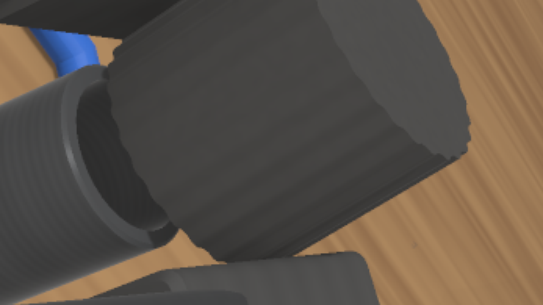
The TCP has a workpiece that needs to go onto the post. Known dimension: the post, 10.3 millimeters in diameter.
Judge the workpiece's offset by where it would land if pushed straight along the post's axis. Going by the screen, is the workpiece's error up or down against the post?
The error is down on the screen.

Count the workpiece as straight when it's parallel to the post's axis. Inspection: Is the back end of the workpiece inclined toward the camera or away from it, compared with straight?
The back end is inclined 2° away from the camera.

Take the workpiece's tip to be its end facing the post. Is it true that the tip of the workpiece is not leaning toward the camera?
No

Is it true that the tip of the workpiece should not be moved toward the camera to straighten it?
Yes

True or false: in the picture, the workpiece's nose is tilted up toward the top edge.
False

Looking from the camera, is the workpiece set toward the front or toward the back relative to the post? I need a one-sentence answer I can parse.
It is set toward the back.
